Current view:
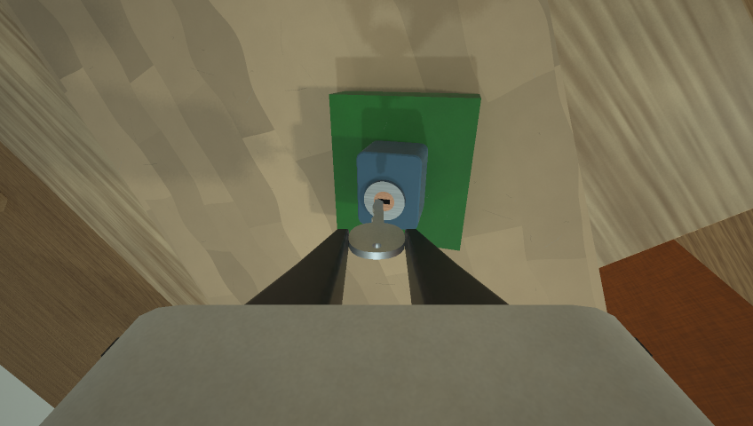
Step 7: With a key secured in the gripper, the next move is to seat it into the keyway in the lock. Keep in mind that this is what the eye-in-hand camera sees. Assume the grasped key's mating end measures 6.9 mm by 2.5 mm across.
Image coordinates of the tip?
x=376, y=201
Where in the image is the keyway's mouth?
x=383, y=201
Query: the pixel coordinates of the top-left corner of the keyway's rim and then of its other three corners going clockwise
x=377, y=198, x=390, y=199, x=389, y=204, x=377, y=203
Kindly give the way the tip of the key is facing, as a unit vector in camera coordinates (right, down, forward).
[0.00, -0.45, 0.89]
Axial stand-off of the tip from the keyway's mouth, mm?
14 mm
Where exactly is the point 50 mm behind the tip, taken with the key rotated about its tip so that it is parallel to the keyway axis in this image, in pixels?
x=345, y=247
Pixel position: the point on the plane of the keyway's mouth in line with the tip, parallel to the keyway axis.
x=382, y=192
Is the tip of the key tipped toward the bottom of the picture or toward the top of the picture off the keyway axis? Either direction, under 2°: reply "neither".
neither
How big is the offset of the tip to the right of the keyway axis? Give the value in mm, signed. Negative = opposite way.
-1
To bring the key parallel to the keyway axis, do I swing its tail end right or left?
left
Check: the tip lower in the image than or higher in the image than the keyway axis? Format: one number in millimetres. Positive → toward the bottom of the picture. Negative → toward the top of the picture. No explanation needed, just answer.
-6
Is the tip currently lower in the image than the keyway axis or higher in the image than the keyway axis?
higher
